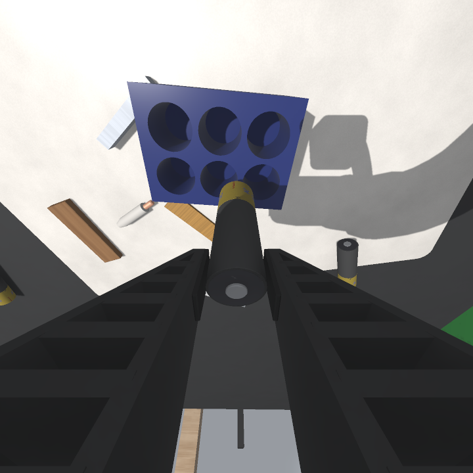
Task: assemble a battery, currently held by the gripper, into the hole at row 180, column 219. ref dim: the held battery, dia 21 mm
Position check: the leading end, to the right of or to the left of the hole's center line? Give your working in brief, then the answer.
Leading end at (236,197), hole at (219,180)
Gap along the axis ≈ 7.6 mm
Pushed straight in, it lands at (236,191)
Its miss has a component of 18.4 px to the right
Scale that way ≈ 1.55 px/mm
Offset = 18.4 / 1.55 = 11.9 mm
Answer: right

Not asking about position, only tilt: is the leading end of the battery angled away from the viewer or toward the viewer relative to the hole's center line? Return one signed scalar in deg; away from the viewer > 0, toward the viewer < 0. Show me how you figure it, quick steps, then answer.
Leading end at (236,197)
50 mm back along its center line: (236,250)
If it were straight, that would be at (236,250)
The difference has a component of 0.0 px away from the viewer
At about 1.79 px/mm, that's 0.0 / 1.79 = 0.0 mm
Its rear end leans asin(0.0 / 50) = 0° that way
Answer: 0

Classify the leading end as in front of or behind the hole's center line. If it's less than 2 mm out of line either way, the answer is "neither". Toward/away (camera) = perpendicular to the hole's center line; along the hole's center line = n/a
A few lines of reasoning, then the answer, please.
Leading end at (236,197), hole at (219,180)
Gap along the axis ≈ 7.6 mm
Pushed straight in, it lands at (236,191)
Its miss has a component of 9.7 px away from the viewer
Scale that way ≈ 1.47 px/mm
Offset = 9.7 / 1.47 = 6.6 mm
Answer: behind

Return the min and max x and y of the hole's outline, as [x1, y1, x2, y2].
[200, 160, 237, 197]

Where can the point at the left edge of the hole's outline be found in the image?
(200,178)

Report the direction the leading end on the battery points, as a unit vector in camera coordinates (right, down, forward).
[0.00, -0.61, 0.79]

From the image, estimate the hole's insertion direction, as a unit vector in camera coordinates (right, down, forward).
[0.00, -0.61, 0.79]

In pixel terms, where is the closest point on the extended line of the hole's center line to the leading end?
(218,185)
